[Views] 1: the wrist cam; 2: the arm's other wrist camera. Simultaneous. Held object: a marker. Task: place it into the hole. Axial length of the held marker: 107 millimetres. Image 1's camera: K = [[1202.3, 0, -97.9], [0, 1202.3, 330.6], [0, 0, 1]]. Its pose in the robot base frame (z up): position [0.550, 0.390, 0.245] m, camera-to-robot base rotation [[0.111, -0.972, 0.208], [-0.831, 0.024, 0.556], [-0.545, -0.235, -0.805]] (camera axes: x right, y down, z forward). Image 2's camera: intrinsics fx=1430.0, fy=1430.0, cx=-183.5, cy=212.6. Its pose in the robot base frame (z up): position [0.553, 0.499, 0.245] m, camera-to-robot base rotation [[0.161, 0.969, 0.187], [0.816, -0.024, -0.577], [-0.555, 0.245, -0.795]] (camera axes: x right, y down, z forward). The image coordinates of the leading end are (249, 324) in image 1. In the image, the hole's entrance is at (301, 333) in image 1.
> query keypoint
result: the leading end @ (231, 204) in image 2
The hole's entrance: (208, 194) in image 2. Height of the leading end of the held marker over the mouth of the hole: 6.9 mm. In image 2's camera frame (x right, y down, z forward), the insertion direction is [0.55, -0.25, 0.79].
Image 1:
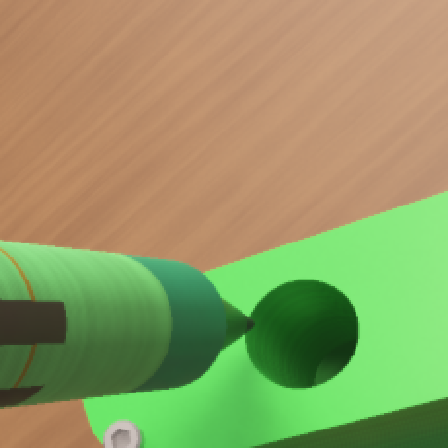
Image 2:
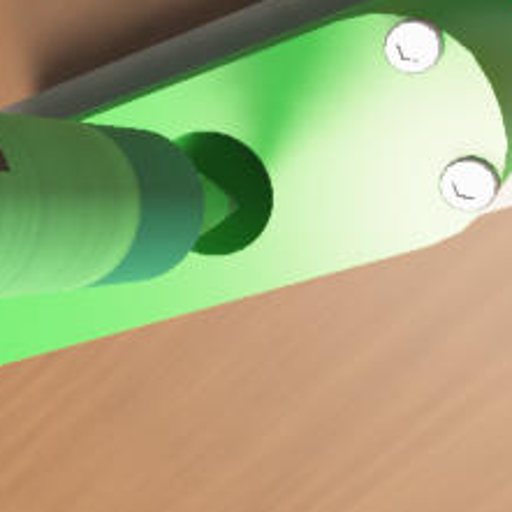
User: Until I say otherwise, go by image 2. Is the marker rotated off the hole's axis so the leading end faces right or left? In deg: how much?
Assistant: right, 2°
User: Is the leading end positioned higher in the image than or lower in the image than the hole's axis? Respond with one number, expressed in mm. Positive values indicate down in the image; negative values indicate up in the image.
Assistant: -1.2
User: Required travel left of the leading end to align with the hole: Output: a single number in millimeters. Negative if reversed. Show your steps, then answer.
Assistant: Leading end at (231, 204), hole at (208, 194)
Gap along the axis ≈ 6.9 mm
Pushed straight in, it lands at (250, 190)
Its miss has a component of 41.2 px right
Scale that way ≈ 8.29 px/mm
Offset = 41.2 / 8.29 = 5.0 mm
=> +5.0
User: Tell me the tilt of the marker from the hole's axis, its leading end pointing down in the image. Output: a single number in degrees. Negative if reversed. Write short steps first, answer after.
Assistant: Leading end at (231, 204)
50 mm back along its center line: (42, 205)
If it were straight, that would be at (46, 342)
The difference has a component of 128.8 px up in the image
At about 10.84 px/mm, that's 128.8 / 10.84 = 11.9 mm
Its rear end leans asin(11.9 / 50) = 14° that way, so its leading end points down in the image
=> +14
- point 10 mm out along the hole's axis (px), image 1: (280, 315)
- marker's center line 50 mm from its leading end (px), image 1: (89, 324)
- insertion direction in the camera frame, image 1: [0.55, 0.23, 0.80]
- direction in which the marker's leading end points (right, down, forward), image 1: [0.57, -0.01, 0.82]
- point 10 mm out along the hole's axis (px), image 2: (179, 214)
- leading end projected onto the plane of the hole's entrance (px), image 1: (264, 335)
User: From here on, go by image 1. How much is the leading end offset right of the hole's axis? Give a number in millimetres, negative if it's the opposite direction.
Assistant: -5.1
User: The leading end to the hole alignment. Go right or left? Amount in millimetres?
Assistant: right, 5.1 mm
